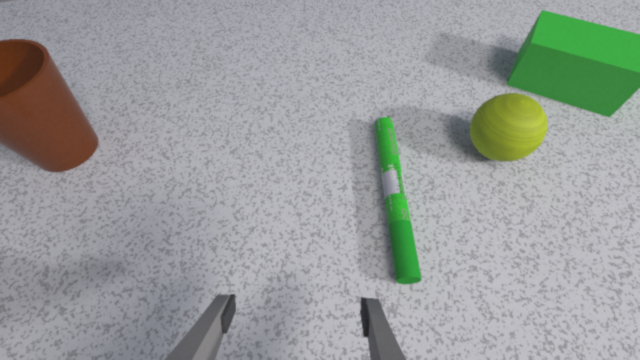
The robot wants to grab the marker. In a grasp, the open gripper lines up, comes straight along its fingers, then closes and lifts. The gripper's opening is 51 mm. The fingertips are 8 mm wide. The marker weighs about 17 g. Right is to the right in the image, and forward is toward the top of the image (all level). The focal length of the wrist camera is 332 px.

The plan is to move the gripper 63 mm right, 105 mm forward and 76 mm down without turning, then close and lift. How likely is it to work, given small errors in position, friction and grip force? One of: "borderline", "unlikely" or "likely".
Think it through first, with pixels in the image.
Open fingertips: (356, 185) and (422, 187)
Their height above the table: 6 mm
Way in: clear.
The fingers overlap it by 20 mm from their tips.
Width at the pads: 15 mm
Once gripped, the pads press on it head-on.
Weight: about 17 g
Center of mass: (394, 189)
The pads can hold that.
Answer: likely
